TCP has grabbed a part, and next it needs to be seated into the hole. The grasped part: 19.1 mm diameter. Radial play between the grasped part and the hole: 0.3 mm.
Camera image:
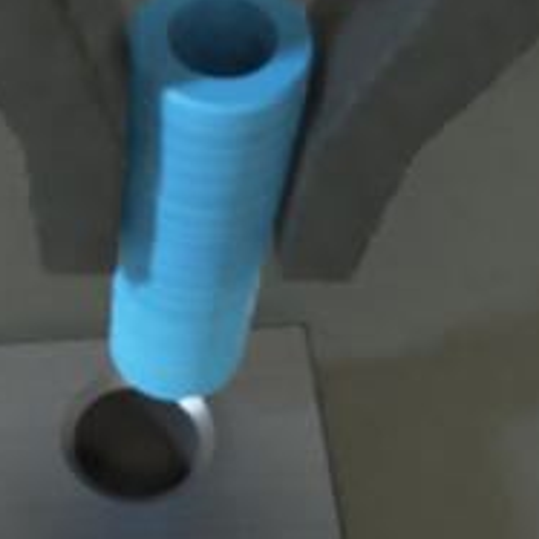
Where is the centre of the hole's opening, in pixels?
(137, 435)
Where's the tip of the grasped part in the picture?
(176, 343)
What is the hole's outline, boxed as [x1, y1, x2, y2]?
[73, 379, 201, 492]
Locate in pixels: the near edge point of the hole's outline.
(129, 492)
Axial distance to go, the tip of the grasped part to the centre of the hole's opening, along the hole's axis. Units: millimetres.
11.1 mm
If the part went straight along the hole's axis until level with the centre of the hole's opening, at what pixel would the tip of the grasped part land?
(169, 385)
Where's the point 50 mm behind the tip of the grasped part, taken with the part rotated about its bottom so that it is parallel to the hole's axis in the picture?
(219, 63)
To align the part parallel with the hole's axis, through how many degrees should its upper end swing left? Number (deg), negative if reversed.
0
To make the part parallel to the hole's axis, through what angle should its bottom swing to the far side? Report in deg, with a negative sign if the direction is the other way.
0
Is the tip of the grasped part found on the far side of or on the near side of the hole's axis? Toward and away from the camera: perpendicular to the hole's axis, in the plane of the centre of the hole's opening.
far side
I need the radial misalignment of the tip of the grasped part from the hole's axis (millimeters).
10.2 mm
